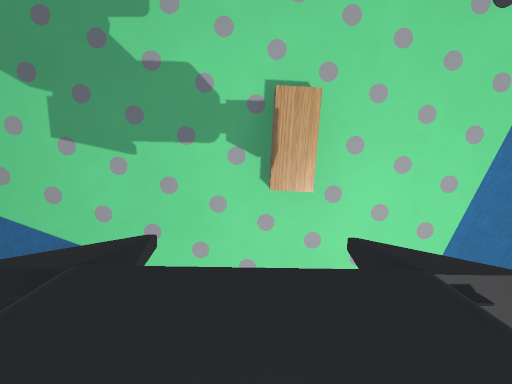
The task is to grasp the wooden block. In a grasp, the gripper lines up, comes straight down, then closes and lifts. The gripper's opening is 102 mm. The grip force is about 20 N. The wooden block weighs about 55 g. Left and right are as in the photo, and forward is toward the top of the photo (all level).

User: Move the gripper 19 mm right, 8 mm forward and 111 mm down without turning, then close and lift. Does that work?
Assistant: No
